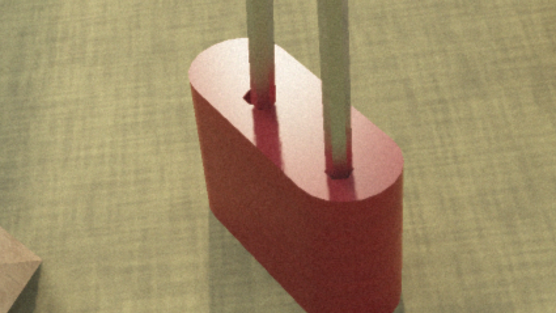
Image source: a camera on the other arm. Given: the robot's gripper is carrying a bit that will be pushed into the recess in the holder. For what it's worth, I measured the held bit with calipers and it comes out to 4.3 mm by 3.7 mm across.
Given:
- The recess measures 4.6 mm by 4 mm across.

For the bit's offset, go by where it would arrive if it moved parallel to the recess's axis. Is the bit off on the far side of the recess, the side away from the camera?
No
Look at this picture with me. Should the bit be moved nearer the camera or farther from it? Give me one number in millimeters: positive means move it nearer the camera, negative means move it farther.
-3 mm
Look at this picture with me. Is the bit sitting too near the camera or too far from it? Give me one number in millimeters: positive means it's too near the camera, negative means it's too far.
+3 mm
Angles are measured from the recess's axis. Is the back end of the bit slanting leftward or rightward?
It slants rightward.
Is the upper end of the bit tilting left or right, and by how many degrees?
Right, 3 degrees
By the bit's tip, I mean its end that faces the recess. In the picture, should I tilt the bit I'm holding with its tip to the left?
No
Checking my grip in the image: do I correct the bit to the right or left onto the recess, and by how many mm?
Left, 1 mm
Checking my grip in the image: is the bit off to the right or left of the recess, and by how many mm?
Right, 1 mm
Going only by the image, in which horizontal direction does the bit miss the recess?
Rightward
